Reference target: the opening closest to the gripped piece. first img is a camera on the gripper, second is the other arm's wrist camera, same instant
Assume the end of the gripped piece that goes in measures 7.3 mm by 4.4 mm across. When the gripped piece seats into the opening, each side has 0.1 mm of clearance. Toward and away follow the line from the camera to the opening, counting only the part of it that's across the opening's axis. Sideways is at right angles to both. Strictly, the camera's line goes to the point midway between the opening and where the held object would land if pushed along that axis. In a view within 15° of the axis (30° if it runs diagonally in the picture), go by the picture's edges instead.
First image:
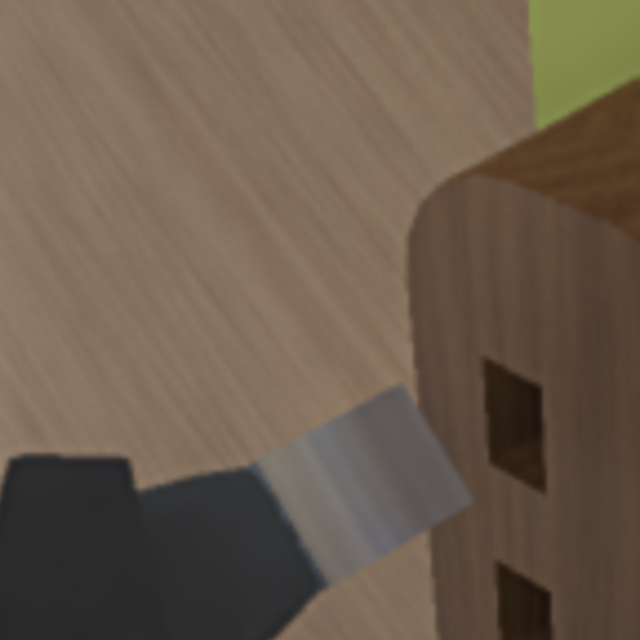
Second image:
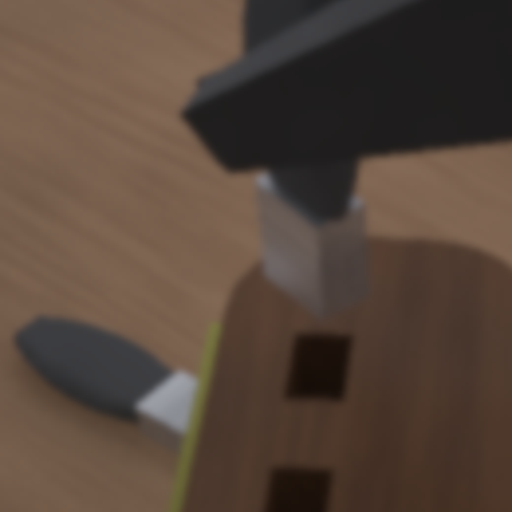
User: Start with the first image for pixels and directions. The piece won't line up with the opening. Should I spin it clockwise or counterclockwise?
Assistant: Spin it 44° clockwise.
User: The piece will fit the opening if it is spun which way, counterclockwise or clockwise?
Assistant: clockwise
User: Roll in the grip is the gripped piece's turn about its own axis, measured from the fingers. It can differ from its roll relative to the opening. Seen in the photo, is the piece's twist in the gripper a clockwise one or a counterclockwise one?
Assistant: It's a clockwise twist.
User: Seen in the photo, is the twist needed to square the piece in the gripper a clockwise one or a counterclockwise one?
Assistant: It's a counterclockwise twist.
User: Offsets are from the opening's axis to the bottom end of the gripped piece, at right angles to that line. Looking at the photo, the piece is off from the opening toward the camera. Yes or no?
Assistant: Yes
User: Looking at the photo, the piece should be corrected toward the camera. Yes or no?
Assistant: No
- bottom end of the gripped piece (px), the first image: (420, 451)
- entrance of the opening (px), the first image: (514, 426)
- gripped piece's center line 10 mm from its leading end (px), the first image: (264, 539)
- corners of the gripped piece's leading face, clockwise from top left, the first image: (368, 403), (402, 380), (475, 500), (437, 520)
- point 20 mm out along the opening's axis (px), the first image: (211, 602)
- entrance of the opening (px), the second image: (319, 366)
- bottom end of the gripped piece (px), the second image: (317, 287)
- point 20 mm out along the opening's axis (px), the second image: (305, 161)
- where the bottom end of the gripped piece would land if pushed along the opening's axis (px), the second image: (321, 348)
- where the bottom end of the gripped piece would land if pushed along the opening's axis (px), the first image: (512, 396)
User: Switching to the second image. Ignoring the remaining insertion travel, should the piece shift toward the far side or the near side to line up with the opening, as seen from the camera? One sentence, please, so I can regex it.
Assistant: It should shift toward the near side.
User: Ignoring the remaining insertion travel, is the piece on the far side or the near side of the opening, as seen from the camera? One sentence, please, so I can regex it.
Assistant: It is on the far side.
